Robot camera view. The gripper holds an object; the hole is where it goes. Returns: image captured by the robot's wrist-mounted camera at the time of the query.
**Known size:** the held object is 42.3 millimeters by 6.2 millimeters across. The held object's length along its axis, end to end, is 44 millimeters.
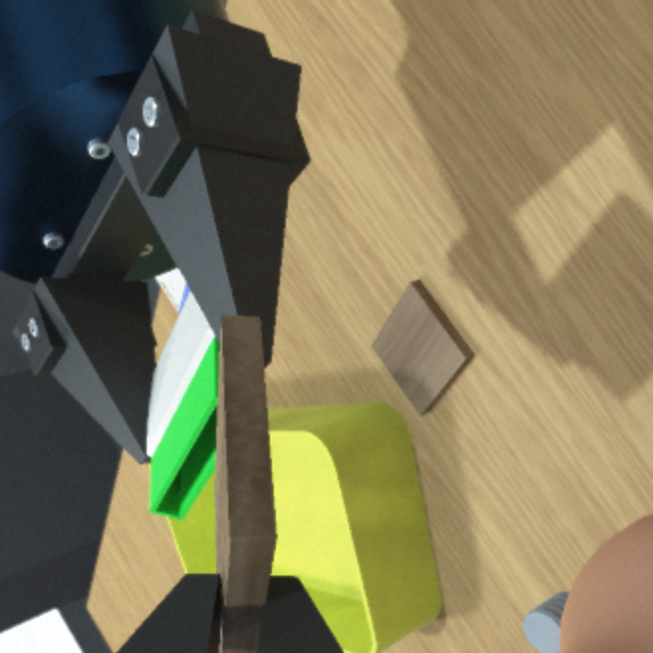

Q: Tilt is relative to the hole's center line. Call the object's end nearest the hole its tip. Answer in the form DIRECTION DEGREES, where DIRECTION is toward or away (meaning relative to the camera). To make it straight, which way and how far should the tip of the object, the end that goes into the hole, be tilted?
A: toward 2
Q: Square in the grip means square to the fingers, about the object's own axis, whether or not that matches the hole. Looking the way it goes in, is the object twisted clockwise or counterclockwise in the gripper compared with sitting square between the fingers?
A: It's twisted clockwise in the gripper.
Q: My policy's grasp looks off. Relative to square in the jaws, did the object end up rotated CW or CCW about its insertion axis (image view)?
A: CW
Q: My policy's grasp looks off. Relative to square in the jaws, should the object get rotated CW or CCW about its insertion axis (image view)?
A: CCW
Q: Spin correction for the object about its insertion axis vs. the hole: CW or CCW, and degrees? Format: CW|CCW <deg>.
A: CW 21
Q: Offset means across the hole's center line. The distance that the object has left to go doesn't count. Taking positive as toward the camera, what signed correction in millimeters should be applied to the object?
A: -37.1 mm
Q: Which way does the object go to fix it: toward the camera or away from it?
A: Away from the camera, 37.1 mm.
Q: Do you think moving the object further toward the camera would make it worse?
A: Yes
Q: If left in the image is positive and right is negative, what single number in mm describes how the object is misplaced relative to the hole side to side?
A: -7.9 mm
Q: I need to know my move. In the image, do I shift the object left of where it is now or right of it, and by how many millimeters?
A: Left of it, 7.9 mm
